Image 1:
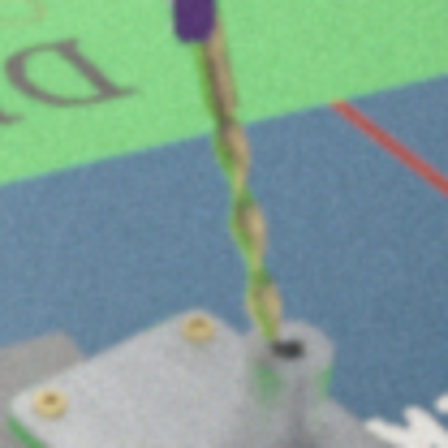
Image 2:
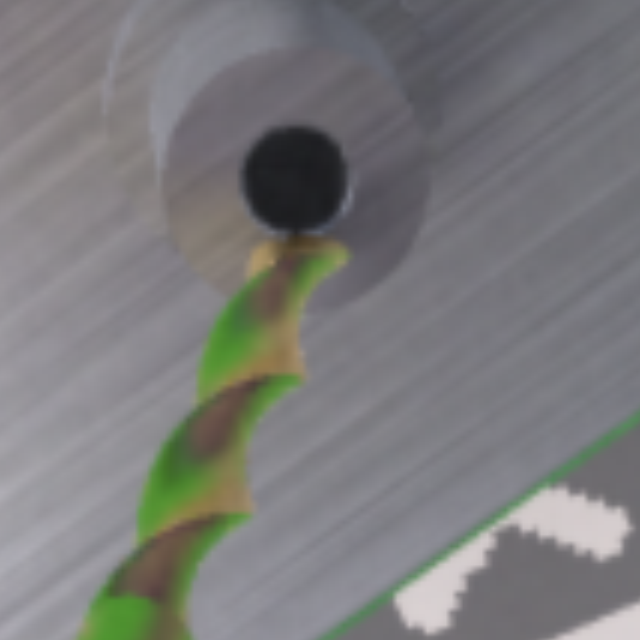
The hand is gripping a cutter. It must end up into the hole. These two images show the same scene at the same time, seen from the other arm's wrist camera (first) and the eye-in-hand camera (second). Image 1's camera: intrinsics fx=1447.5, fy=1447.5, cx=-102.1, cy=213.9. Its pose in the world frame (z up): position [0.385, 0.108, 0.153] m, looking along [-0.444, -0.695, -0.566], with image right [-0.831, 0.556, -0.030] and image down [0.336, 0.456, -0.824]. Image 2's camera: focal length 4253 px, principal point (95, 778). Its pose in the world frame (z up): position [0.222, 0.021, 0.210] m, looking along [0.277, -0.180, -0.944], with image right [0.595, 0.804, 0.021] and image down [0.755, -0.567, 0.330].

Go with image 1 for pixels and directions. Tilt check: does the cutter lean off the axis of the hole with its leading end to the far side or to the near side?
Near side

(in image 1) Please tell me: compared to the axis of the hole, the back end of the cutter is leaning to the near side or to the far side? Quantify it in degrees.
11 deg to the far side

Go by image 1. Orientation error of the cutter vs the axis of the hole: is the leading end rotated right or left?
Right

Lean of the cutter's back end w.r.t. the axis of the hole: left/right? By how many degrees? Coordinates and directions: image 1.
18 deg left
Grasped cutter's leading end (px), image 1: (269, 334)
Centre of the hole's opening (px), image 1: (288, 347)
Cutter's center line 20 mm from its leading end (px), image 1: (241, 199)
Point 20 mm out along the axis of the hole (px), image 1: (307, 226)
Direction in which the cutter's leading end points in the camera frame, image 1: [0.27, 0.91, 0.31]
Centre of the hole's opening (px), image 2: (296, 181)
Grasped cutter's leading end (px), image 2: (299, 256)
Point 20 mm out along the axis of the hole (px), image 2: (329, 283)
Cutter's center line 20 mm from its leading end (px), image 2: (205, 483)
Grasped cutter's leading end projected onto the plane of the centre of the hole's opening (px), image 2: (296, 245)
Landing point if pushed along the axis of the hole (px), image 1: (267, 347)

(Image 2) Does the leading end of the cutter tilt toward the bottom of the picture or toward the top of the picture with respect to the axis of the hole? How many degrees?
14 deg up

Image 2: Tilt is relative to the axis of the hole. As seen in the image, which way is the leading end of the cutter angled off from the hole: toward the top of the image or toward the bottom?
top
